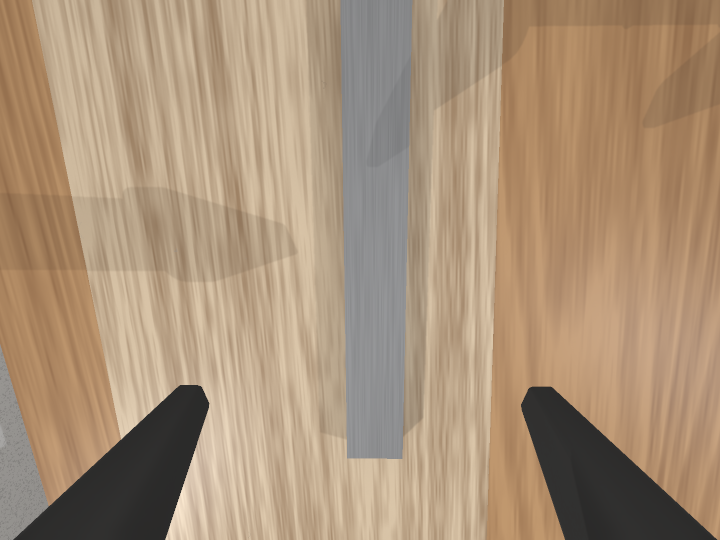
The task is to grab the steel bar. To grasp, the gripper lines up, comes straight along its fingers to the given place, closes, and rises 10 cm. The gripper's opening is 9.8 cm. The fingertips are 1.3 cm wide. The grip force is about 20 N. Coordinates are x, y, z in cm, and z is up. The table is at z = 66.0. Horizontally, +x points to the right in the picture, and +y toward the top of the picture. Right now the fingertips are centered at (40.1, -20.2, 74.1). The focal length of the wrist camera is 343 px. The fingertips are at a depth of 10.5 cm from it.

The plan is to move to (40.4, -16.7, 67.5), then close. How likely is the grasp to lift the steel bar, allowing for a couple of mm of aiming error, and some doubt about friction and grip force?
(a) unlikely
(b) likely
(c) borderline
c

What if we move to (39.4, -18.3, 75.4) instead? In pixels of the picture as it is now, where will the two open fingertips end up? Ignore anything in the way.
(153, 353) and (529, 354)

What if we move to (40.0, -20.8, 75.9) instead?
(172, 455) and (551, 457)
